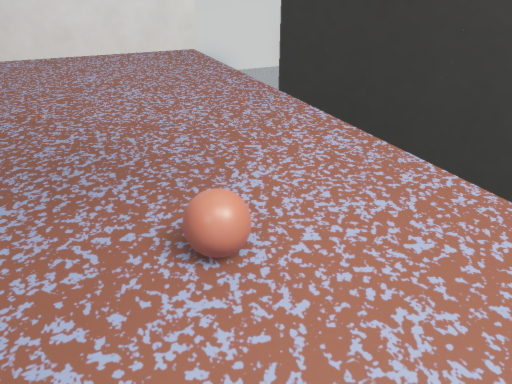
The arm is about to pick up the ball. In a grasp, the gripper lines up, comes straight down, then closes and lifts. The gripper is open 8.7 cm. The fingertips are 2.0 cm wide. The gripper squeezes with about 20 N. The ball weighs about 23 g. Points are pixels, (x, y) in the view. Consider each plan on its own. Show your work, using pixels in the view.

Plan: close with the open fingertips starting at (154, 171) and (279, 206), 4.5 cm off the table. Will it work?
Way in: clear.
Between the pads: nothing. They close 0.3 cm short of it.
Answer: No.

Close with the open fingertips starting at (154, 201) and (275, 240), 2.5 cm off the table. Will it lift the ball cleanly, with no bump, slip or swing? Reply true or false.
Way in: clear.
The fingers overlap it by 1.7 cm from their tips.
Width at the pads: 3.9 cm
Once gripped, the pads press on it about 10° from head-on.
Weight: about 23 g
Center of mass: (217, 222), 0.4 cm horizontally from the middle of where it's gripped
The pads can hold that.
Answer: true
